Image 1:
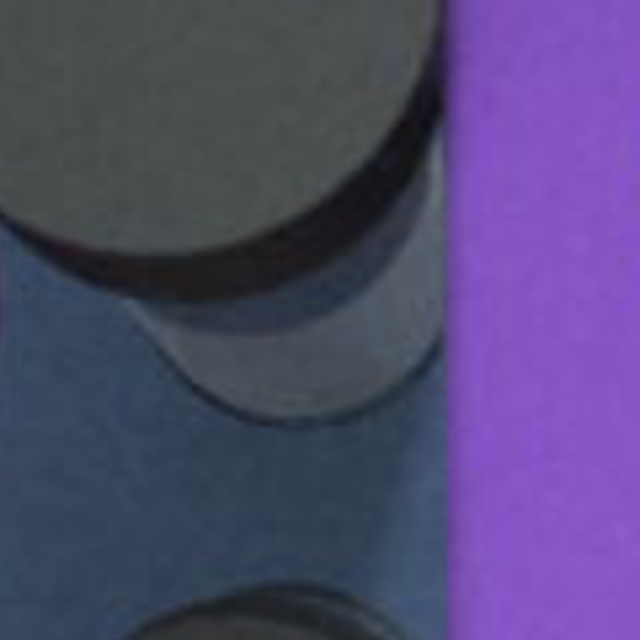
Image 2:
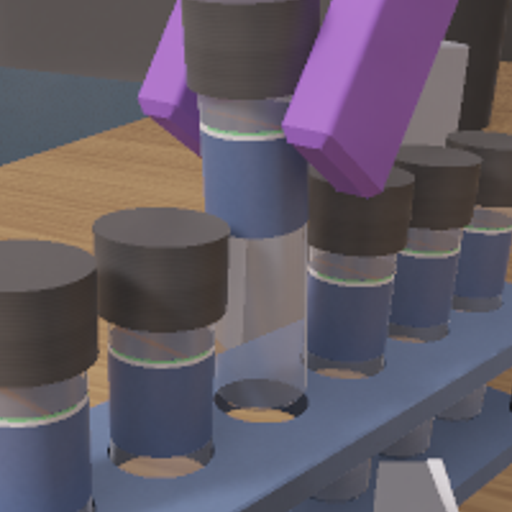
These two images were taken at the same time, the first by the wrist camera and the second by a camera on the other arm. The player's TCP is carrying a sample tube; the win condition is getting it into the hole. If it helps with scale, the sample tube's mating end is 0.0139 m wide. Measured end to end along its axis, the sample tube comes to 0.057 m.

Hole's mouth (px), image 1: [301, 262]
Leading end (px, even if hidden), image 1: [299, 259]
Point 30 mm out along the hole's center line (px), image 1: [253, 254]
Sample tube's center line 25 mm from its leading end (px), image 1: [249, 159]
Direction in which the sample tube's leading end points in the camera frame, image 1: [0.02, 0.23, 0.97]
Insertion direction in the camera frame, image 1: [0.00, 0.10, 1.00]
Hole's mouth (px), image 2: [261, 399]
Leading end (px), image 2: [261, 388]
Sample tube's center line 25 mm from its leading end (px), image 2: [257, 236]
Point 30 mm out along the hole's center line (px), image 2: [272, 208]
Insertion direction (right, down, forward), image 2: [-0.05, 0.89, 0.45]
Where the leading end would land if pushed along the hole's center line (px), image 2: [261, 400]
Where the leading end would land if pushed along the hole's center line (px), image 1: [301, 259]

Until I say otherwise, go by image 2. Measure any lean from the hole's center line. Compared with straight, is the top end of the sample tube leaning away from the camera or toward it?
Toward

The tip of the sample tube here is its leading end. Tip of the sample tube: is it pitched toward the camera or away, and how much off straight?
Away, 7°

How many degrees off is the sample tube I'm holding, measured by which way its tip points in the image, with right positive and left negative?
4°

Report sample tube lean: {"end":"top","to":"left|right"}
{"end":"top","to":"left"}

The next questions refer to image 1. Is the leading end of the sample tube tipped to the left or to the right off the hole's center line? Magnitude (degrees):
1° right

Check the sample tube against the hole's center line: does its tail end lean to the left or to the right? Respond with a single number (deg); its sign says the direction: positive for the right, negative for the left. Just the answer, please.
-1
